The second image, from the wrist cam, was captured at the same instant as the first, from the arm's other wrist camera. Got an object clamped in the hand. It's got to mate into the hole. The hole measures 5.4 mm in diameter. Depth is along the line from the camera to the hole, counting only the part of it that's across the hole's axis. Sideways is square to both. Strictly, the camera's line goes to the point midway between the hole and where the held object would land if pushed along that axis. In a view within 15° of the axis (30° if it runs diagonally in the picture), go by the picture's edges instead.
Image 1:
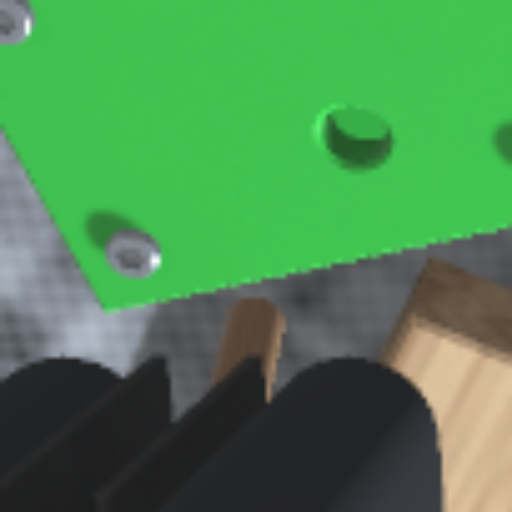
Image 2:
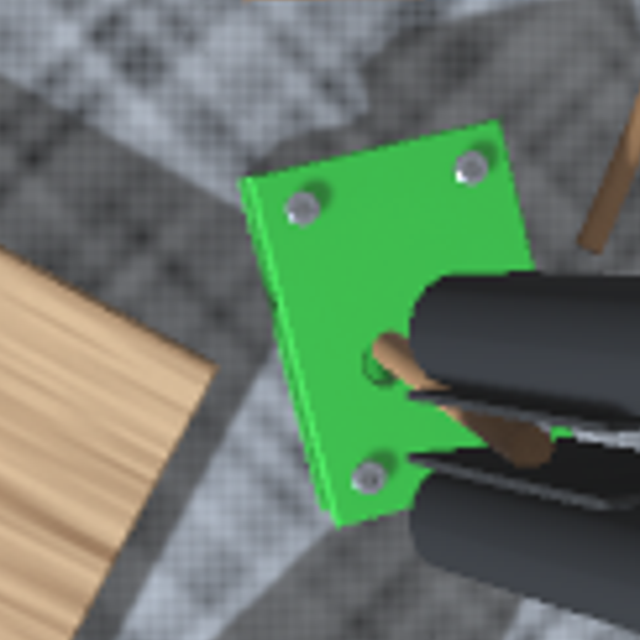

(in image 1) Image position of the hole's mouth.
(353, 137)
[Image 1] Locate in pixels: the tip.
(255, 321)
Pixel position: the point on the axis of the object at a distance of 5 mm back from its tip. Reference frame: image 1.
(248, 353)
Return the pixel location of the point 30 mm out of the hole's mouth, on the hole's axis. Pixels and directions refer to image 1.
(267, 351)
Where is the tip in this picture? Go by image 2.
(389, 347)
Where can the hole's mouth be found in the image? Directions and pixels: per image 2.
(385, 362)
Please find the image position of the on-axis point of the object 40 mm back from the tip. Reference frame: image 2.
(529, 447)
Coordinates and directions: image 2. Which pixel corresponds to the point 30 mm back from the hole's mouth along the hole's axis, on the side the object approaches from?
(441, 387)
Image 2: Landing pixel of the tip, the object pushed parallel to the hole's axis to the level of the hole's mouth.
(356, 334)
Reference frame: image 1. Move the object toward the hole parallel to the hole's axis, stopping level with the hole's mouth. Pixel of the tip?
(315, 178)
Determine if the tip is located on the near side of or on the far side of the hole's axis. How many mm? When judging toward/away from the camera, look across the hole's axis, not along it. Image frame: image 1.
Far side, 5.1 mm
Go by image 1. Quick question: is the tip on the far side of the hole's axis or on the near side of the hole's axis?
Far side
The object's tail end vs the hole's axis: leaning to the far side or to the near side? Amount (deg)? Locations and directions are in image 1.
Near side, 10°
